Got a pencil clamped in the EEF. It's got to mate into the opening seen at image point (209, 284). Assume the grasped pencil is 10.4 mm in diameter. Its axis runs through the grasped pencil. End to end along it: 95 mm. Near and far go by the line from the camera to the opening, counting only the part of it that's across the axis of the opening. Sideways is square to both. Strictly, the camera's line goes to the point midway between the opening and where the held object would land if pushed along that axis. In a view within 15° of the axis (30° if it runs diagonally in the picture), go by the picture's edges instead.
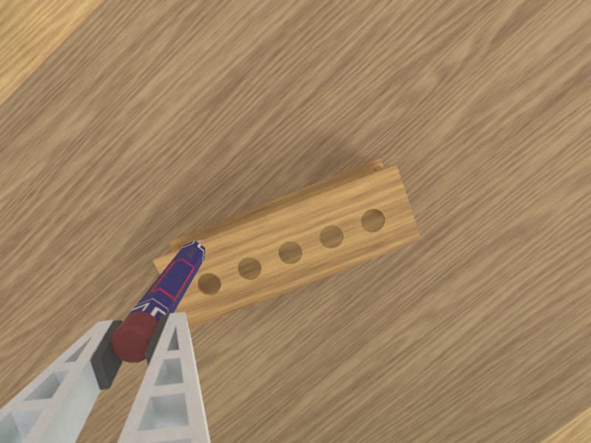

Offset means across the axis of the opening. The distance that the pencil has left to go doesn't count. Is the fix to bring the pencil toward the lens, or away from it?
Away from the lens, 18.7 mm.
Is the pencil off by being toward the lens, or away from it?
Toward the lens, 18.7 mm.
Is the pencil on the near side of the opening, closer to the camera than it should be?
Yes
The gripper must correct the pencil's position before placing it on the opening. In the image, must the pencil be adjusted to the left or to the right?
To the right
